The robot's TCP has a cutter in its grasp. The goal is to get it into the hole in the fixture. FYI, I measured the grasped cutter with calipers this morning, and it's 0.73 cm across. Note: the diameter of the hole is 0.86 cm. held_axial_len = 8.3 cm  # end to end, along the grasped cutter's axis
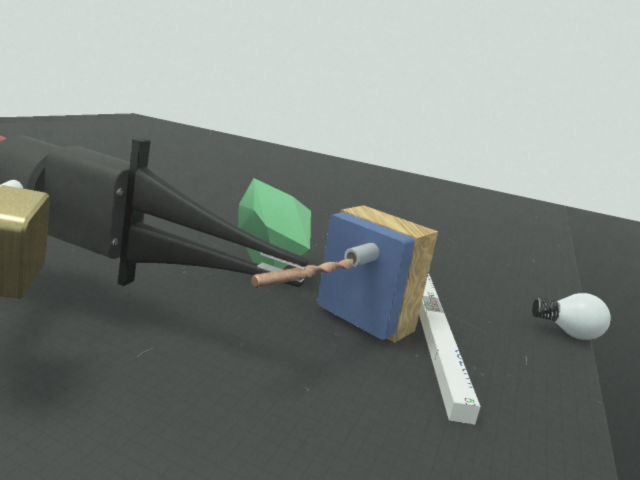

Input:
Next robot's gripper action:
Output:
Tilt the cutter's tail end 5 deg down in the image, pivoting on its leading end. Shift the cutter 3.6 mm up in the image. Then push it straight in.
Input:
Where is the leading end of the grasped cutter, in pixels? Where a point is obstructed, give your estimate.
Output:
(350, 263)
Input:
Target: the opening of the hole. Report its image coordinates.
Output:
(351, 257)
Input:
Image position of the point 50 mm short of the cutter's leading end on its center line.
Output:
(297, 273)
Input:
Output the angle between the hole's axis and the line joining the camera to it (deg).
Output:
40 deg
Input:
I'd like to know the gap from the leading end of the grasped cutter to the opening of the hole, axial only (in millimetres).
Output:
1.9 mm
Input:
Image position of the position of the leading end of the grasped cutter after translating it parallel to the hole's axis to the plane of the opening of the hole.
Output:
(352, 263)
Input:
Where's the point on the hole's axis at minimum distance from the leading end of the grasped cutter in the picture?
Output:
(349, 258)
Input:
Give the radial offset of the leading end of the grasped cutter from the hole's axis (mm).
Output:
3.7 mm
